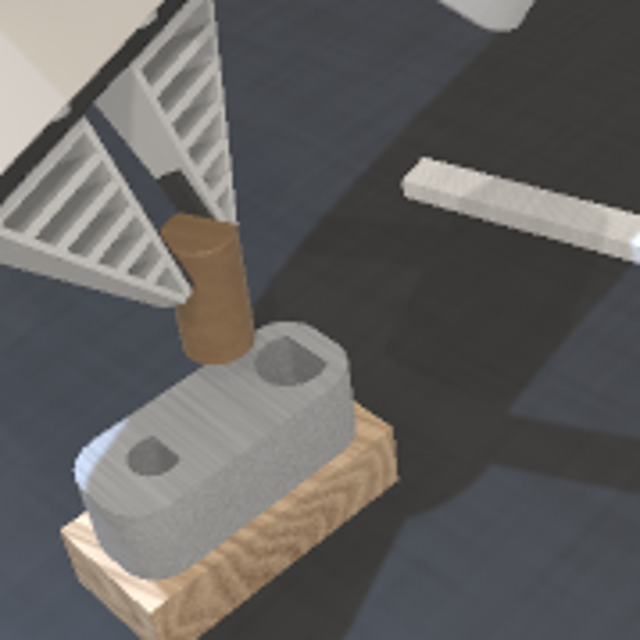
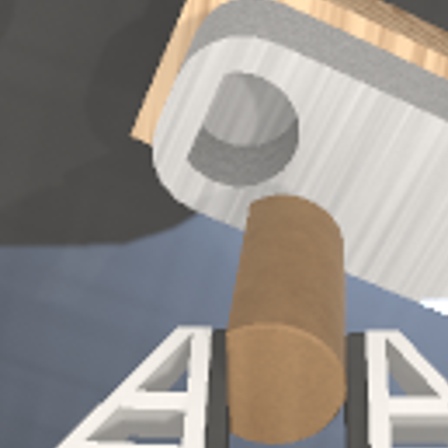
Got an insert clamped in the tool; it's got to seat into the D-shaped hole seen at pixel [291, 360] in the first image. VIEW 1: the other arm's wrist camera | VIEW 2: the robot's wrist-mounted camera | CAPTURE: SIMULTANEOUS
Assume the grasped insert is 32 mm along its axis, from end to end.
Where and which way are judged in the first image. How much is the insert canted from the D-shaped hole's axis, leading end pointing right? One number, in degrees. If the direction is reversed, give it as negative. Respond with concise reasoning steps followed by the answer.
Leading end at (219, 341)
30 mm back along its center line: (199, 237)
If it were straight, that would be at (196, 239)
The difference has a component of 2.7 px right
At about 4.66 px/mm, that's 2.7 / 4.66 = 0.6 mm
Its back end leans asin(0.6 / 30) = 1° that way, so its leading end points left
So: -1

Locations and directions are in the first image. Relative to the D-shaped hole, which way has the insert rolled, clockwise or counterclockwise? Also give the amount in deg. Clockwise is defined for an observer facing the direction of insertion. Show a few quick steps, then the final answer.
Across its leading end, its midline runs from (189, 334) to (250, 349)
Matched to the D-shaped hole, that would run from (197, 326) to (241, 357)
So it's rolled about 24° counterclockwise
So: 24° counterclockwise
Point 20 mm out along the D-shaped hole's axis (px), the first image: (280, 295)
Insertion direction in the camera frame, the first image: [0.09, 0.70, 0.71]
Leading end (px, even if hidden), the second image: (284, 247)
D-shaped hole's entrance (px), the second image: (238, 131)
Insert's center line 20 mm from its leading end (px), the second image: (276, 327)
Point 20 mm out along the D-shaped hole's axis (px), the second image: (225, 193)
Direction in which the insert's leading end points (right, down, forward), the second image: [0.02, -0.47, 0.88]
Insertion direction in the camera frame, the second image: [0.00, -0.48, 0.88]
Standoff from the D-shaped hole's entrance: 8.1 mm
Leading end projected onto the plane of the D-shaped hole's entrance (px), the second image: (285, 220)
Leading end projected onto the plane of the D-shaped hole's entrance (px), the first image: (224, 367)

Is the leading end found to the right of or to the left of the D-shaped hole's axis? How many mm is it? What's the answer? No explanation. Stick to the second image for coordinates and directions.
8.4 mm right

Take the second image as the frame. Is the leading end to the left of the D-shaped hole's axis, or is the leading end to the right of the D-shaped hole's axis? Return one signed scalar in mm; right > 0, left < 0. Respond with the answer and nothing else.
8.4
